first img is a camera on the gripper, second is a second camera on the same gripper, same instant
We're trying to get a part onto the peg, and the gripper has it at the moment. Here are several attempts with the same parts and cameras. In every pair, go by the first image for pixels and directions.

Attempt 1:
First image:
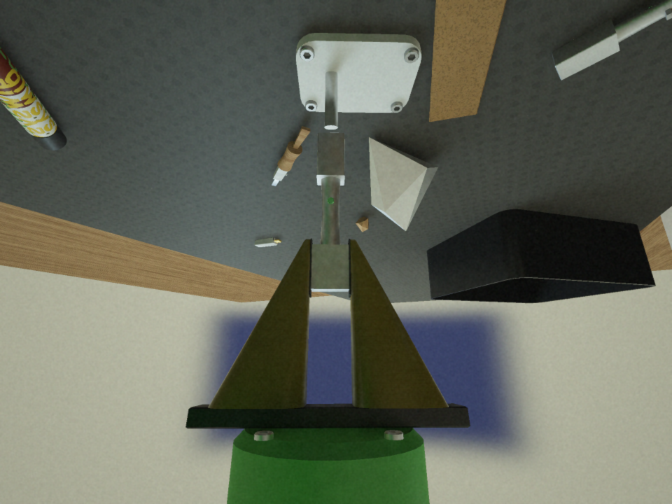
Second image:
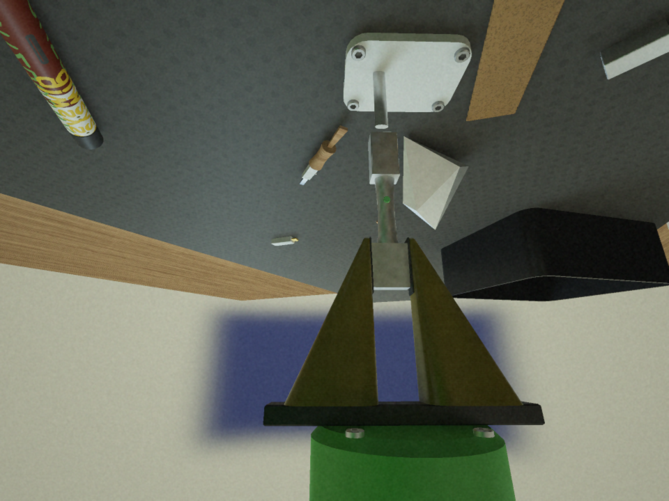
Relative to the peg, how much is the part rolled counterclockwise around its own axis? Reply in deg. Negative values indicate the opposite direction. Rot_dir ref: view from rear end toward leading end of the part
0
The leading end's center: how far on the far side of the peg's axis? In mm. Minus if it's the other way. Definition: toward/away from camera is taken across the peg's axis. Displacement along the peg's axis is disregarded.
0
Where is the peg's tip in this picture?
(331, 127)
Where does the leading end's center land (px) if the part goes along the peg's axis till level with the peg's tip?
(331, 127)
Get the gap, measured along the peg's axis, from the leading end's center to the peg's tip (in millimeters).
6

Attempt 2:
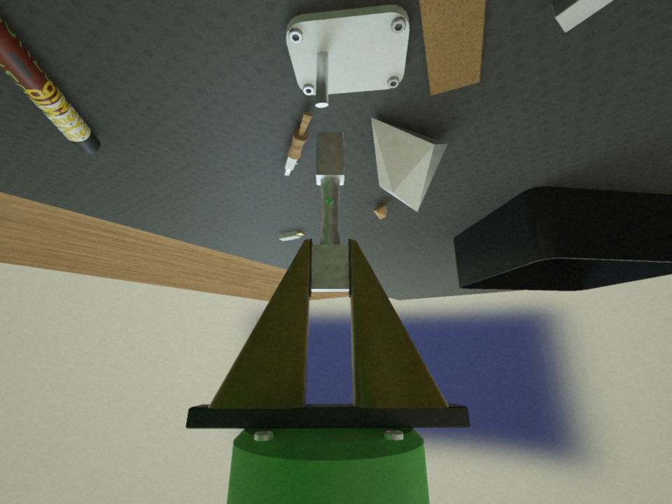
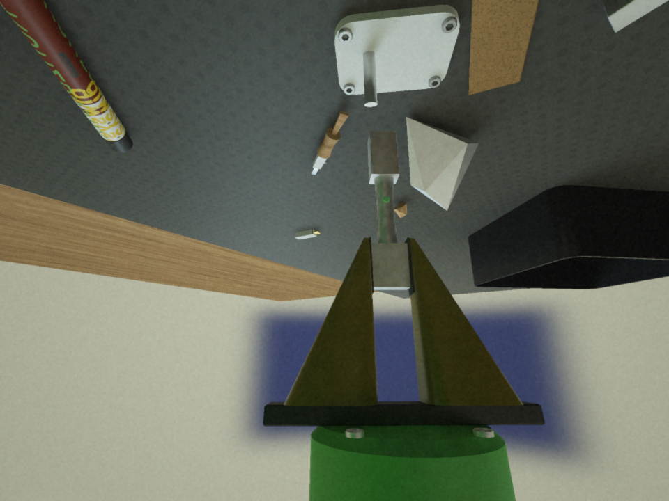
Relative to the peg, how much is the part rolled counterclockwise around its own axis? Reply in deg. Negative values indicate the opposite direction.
-7
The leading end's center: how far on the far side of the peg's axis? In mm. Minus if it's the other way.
-1
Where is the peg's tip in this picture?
(321, 105)
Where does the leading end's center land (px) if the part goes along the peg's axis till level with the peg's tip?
(330, 104)
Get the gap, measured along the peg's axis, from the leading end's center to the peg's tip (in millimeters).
19

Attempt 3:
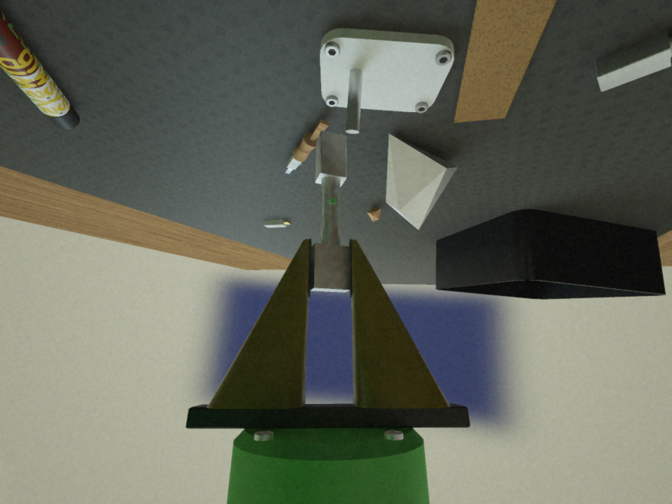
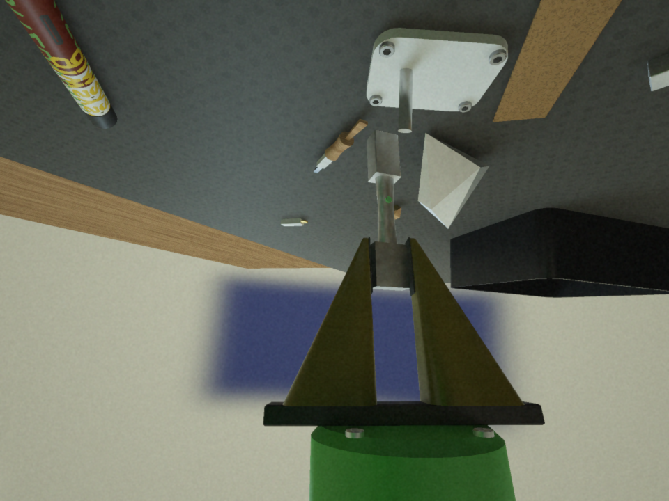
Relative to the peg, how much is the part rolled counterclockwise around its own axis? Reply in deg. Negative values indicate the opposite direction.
-17
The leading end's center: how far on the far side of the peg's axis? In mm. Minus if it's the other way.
+4
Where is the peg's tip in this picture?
(352, 131)
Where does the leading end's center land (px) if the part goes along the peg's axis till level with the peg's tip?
(331, 135)
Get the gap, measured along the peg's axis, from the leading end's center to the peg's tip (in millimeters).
1

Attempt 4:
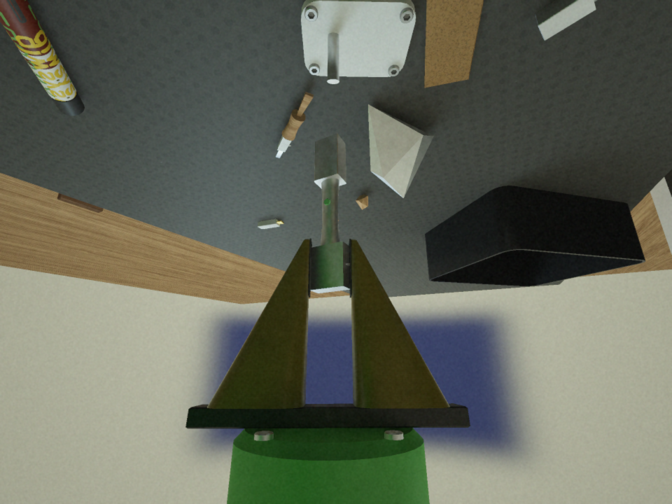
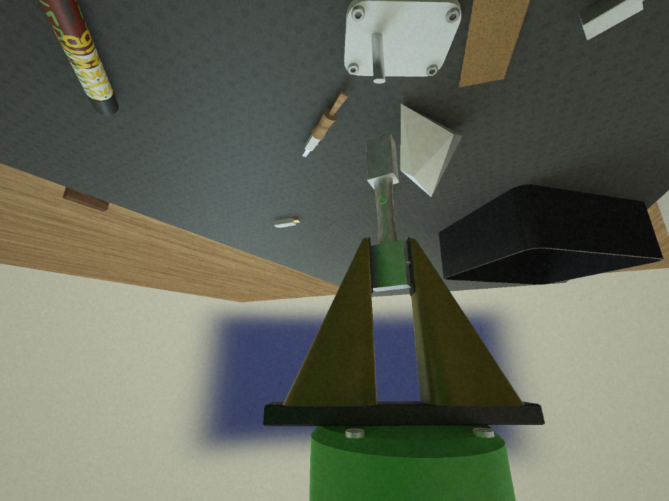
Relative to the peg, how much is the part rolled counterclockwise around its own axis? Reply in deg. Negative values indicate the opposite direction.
+29
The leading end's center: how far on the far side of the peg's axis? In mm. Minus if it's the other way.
-1
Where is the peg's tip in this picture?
(333, 81)
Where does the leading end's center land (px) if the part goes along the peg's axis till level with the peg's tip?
(330, 80)
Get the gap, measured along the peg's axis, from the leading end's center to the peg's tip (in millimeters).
37

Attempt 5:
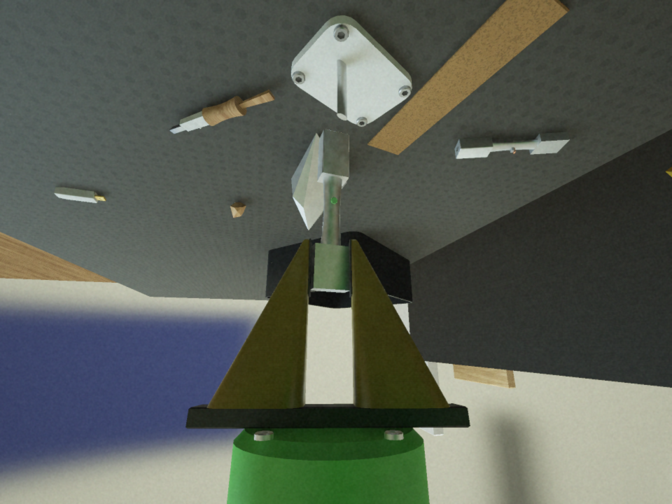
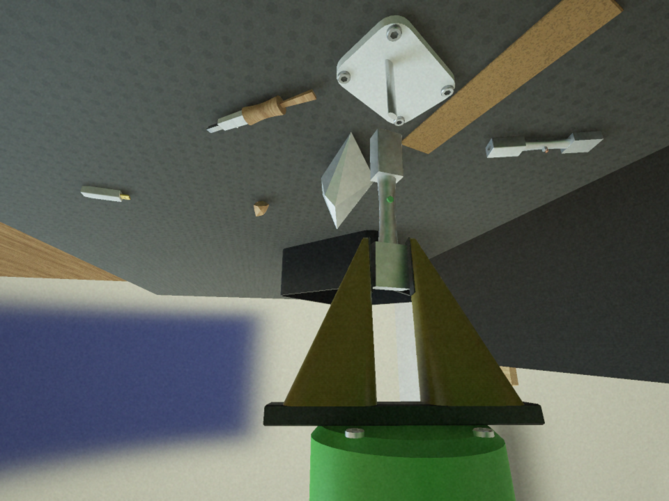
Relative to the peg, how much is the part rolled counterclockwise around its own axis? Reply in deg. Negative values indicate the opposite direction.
+24
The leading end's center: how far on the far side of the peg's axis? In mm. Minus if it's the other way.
+1
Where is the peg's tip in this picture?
(342, 116)
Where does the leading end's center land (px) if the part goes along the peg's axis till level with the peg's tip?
(334, 117)
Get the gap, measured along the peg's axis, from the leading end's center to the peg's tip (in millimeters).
11
